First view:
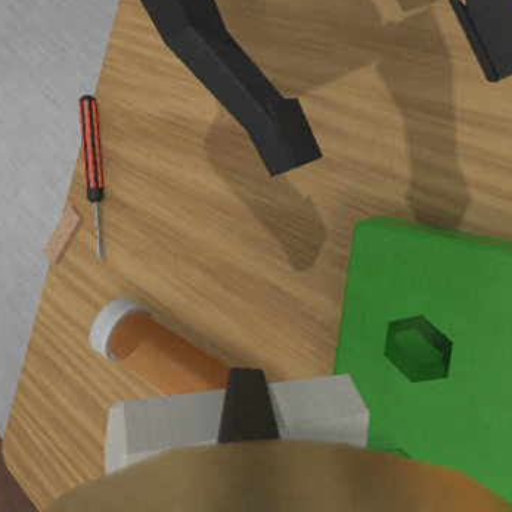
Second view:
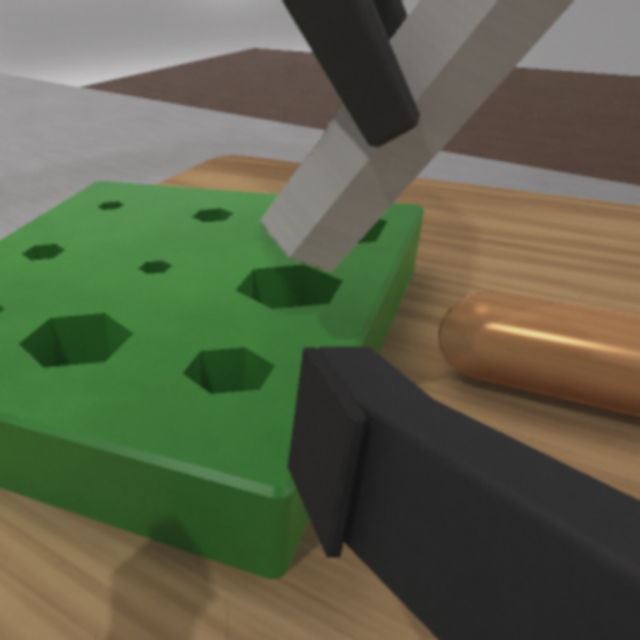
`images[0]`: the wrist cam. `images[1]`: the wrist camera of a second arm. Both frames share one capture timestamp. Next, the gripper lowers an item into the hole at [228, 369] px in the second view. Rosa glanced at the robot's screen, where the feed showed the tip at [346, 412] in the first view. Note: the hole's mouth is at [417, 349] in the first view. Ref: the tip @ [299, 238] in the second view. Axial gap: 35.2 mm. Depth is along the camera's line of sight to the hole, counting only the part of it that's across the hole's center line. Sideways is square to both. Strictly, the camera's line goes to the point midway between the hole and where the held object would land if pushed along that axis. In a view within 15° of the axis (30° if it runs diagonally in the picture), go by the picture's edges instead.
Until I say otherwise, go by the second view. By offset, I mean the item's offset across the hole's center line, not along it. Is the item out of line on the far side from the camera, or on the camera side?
On the far side from the camera, 10 mm.
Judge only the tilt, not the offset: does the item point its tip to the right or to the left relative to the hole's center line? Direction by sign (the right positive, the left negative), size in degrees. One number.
-31
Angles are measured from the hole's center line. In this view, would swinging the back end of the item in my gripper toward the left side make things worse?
No
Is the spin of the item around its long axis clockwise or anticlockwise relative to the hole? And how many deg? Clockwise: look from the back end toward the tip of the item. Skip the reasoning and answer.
Anticlockwise, 4°
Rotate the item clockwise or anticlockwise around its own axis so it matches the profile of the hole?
Clockwise
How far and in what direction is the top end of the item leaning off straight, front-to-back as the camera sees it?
12° toward the camera
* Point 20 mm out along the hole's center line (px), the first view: [406, 369]
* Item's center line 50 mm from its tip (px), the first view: [204, 437]
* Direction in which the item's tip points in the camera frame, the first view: [0.90, 0.11, 0.42]
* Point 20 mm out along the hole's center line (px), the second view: [229, 306]
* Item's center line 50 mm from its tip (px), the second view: [442, 61]
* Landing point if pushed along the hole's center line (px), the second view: [291, 353]
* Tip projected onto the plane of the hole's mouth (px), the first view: [374, 371]
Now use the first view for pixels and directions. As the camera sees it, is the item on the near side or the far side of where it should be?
the far side
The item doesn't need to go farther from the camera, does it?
No, it doesn't.
